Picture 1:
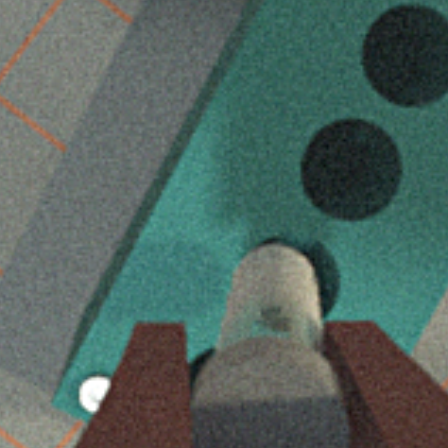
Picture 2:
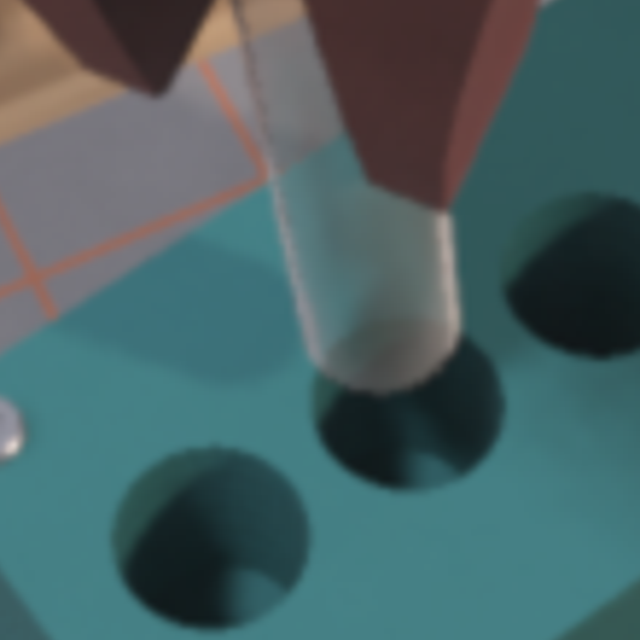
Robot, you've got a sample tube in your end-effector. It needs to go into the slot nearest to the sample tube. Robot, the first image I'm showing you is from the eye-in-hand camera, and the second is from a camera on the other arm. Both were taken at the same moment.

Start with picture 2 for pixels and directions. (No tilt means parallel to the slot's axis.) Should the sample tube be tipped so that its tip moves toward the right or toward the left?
Its tip should move toward the left.

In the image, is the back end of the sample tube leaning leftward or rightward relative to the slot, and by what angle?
Leftward, 6°

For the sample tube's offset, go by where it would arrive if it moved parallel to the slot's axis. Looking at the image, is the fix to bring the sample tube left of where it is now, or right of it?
The fix is to bring it right.

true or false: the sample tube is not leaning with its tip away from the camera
true

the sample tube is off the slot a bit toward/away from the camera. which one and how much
away, 2 mm
